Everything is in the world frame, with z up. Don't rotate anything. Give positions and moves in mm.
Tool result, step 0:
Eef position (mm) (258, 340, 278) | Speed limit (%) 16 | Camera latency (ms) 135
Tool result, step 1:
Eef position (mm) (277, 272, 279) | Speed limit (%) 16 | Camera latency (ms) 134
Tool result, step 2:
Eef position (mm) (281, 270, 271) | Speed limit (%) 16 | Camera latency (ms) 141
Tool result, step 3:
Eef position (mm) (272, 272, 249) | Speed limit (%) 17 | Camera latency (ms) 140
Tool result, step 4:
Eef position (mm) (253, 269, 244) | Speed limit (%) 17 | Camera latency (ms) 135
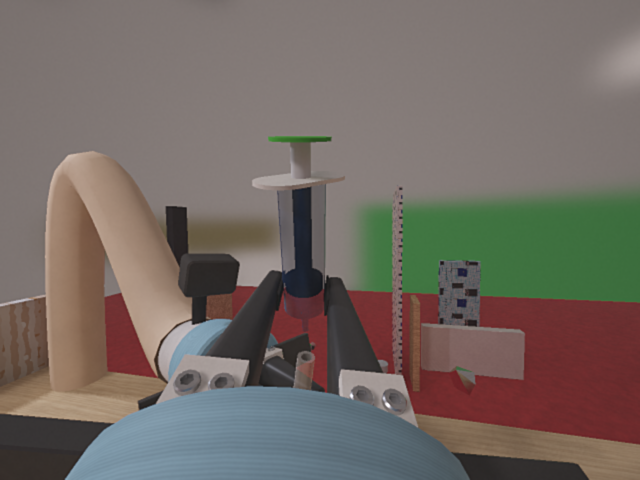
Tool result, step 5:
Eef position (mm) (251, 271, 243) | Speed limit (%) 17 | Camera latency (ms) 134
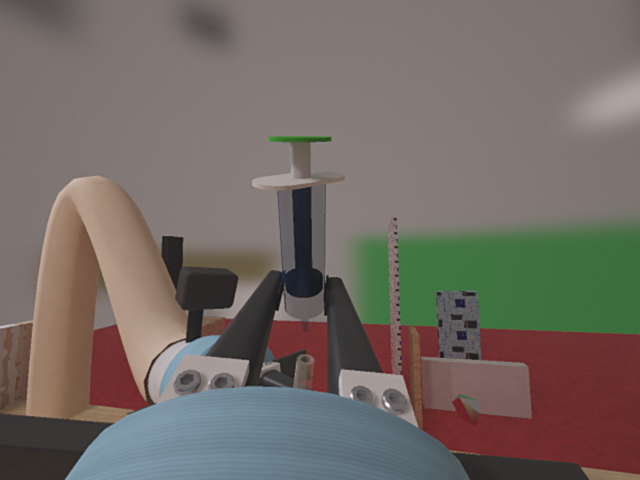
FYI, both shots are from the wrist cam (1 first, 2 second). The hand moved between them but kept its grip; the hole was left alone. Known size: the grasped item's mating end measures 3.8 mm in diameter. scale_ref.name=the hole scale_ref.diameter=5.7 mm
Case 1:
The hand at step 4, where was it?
(253, 269, 244)
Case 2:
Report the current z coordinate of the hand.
243
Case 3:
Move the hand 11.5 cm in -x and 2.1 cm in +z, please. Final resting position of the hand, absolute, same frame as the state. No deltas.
(136, 271, 264)
